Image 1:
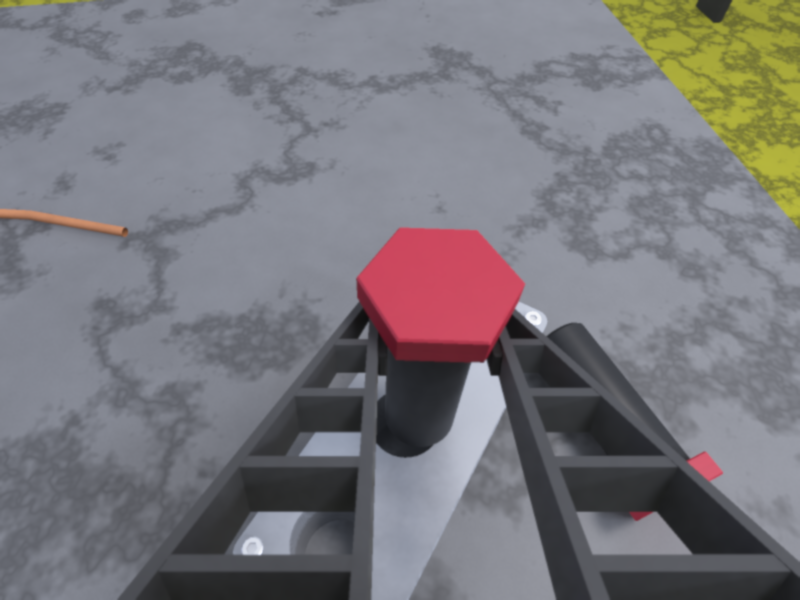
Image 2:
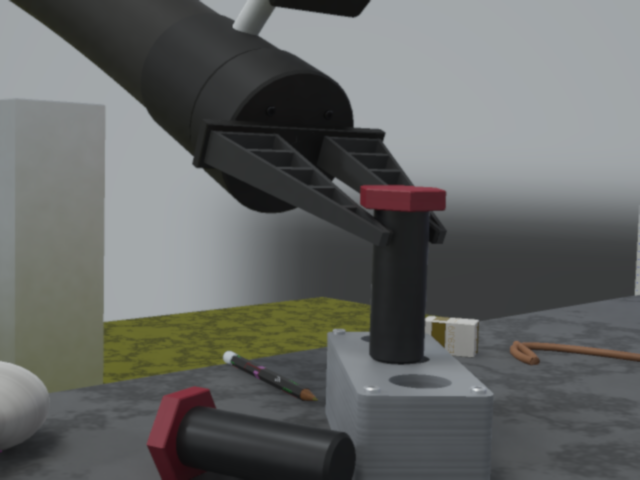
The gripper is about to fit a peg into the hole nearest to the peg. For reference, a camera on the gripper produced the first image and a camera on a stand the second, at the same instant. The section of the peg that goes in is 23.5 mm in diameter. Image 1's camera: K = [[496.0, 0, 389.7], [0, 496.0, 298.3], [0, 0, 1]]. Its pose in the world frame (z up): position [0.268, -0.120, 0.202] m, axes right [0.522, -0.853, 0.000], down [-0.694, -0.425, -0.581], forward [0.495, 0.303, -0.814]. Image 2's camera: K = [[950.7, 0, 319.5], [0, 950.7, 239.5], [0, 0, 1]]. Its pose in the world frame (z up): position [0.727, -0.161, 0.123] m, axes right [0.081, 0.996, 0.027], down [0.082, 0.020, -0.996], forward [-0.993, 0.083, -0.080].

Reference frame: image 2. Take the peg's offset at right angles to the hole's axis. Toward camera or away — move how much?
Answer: 4.8 mm away from the camera.
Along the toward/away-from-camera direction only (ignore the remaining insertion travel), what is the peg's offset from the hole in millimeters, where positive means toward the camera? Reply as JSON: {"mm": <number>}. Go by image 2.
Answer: {"mm": 4.8}
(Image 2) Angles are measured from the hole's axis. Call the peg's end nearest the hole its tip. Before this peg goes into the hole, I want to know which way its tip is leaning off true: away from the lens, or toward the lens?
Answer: Away from the lens
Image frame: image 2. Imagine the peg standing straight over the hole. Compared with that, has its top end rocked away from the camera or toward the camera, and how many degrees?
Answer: Toward the camera, 2 degrees.
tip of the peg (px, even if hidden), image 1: (419, 415)
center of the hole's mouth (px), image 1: (405, 421)
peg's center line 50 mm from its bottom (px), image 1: (431, 335)
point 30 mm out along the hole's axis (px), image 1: (407, 382)
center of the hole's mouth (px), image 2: (401, 358)
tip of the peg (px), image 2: (396, 358)
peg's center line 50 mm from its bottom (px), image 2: (400, 243)
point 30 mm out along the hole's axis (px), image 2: (403, 289)
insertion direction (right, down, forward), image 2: [-0.03, 1.00, 0.08]
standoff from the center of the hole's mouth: 0.5 mm
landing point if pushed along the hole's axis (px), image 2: (396, 360)
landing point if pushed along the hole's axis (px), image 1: (419, 415)
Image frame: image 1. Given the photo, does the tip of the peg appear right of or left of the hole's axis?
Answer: right
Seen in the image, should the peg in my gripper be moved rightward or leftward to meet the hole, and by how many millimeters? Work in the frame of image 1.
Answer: Leftward, 4.5 mm
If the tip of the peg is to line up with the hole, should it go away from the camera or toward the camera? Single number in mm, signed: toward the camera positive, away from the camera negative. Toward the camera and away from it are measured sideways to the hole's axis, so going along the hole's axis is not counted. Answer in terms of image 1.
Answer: 2.7
